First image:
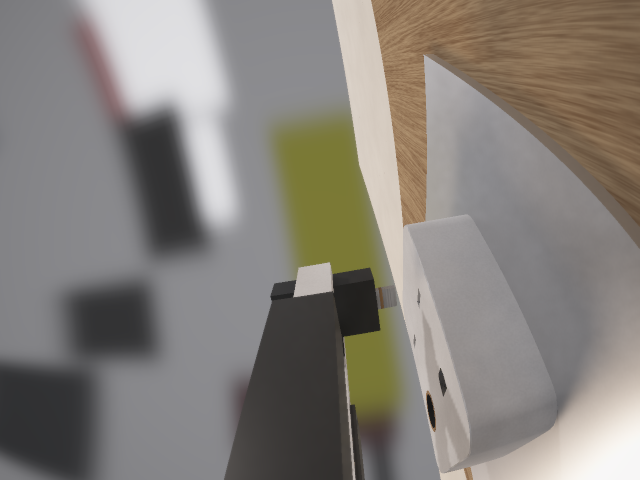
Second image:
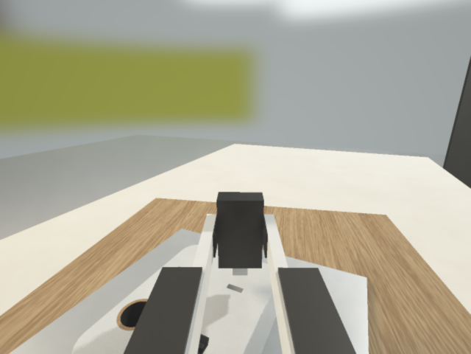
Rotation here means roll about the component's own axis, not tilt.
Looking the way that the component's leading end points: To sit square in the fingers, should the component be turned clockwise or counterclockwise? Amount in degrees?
0 deg

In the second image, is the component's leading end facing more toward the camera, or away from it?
Away
